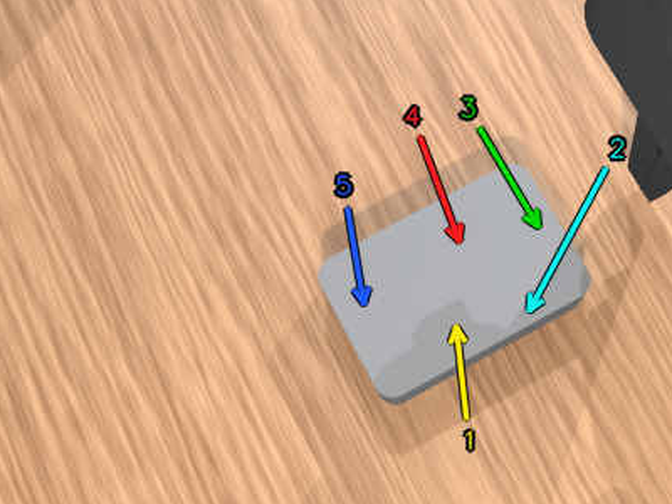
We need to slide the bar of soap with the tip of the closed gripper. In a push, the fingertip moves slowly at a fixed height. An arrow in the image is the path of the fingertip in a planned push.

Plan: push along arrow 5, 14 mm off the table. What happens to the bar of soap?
It slides, and turns counterclockwise by about 25° (seen from above).
